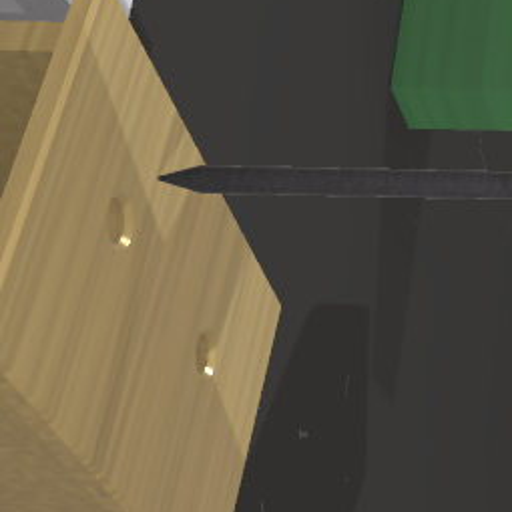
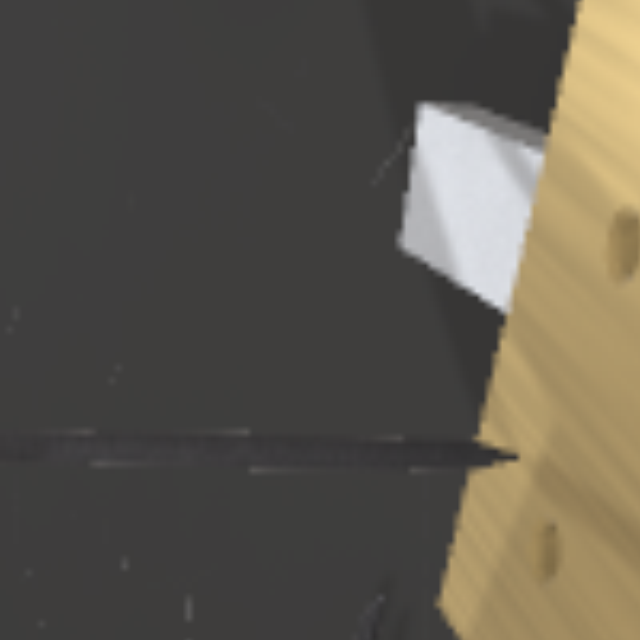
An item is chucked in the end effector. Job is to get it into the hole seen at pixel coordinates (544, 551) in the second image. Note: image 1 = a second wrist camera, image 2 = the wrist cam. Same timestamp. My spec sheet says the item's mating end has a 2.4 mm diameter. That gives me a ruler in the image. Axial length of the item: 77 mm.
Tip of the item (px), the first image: (158, 178)
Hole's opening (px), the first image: (120, 220)
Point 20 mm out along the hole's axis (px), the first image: (374, 225)
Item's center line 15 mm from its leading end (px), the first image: (339, 182)
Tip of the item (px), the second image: (517, 456)
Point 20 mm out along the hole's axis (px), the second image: (240, 545)
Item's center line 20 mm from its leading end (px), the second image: (223, 450)
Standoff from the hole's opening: 0.2 mm
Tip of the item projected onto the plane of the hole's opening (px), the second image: (519, 456)
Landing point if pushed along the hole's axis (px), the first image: (156, 178)

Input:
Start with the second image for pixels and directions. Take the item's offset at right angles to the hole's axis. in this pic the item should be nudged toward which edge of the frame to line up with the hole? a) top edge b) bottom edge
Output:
b

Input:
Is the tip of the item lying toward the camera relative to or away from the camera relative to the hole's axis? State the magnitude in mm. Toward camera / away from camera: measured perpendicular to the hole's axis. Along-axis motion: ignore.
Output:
Away, 4.4 mm

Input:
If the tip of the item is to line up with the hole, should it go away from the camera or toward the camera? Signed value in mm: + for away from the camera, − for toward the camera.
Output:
-4.4
